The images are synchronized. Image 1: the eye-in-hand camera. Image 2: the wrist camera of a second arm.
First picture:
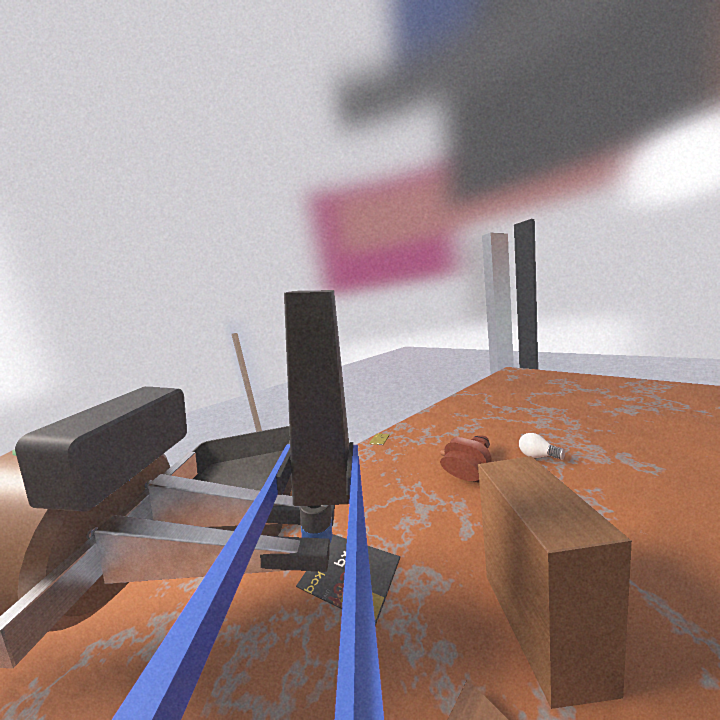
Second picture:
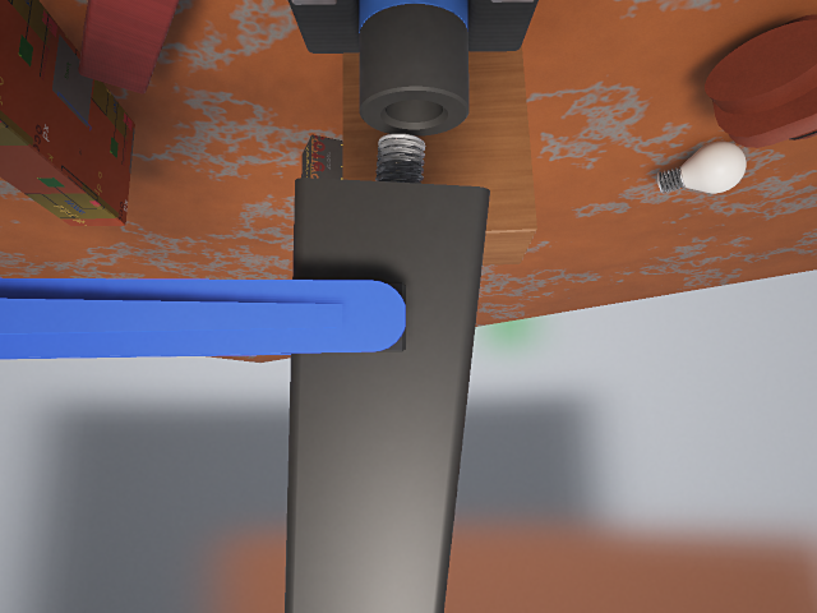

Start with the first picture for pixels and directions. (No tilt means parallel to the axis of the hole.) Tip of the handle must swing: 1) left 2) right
1

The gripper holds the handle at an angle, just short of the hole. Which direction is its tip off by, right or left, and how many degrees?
Right, 2 degrees

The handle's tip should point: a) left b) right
a

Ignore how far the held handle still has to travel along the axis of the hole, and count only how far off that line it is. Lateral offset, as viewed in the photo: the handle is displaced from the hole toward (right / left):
Right

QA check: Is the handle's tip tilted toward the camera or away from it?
The tip is tilted 4° away from the camera.

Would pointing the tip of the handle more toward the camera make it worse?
No

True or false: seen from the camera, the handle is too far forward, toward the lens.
True
